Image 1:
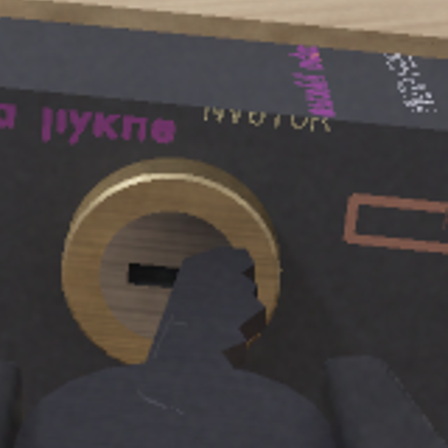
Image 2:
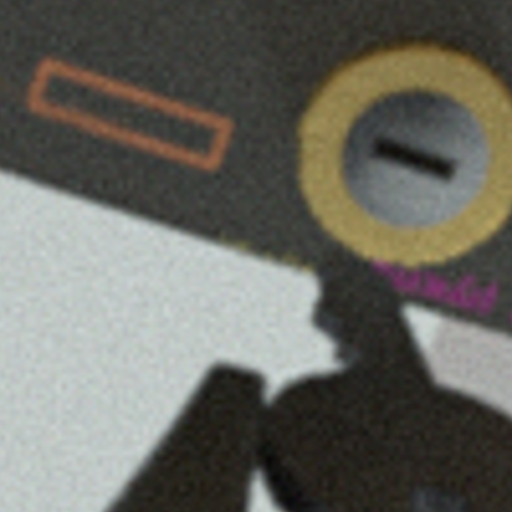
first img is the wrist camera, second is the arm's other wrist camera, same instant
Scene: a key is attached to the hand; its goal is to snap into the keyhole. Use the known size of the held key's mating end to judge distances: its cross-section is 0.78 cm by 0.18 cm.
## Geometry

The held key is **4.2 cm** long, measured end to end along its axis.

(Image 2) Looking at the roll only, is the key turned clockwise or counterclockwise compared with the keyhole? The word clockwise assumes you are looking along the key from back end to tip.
Counterclockwise
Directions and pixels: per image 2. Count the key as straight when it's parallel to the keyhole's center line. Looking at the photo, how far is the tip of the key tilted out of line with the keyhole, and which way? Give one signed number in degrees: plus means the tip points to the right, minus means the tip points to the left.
-7°
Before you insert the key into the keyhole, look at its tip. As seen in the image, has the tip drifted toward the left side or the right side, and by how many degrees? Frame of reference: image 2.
The left side, 7 degrees
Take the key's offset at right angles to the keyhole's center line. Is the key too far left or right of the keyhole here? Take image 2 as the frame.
left
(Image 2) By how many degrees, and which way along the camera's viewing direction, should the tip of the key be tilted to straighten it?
3° away from the camera
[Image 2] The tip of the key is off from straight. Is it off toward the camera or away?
toward
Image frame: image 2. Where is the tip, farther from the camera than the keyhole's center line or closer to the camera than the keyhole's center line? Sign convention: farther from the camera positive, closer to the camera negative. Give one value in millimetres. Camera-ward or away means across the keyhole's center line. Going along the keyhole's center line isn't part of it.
4
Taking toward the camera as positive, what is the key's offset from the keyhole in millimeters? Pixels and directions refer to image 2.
-4 mm
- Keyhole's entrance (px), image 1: (170, 277)
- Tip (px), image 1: (233, 257)
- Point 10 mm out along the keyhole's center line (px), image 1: (166, 327)
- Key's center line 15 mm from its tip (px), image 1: (209, 340)
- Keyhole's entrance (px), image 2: (414, 159)
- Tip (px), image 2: (337, 261)
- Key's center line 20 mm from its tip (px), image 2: (380, 380)
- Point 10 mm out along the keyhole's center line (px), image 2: (424, 199)
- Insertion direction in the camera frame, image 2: [-0.05, -0.26, 0.96]
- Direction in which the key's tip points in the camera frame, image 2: [-0.17, -0.29, 0.94]
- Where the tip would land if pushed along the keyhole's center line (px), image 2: (333, 215)
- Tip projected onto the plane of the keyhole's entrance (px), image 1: (231, 209)
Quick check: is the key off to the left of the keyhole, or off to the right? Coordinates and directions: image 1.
It's off to the right.
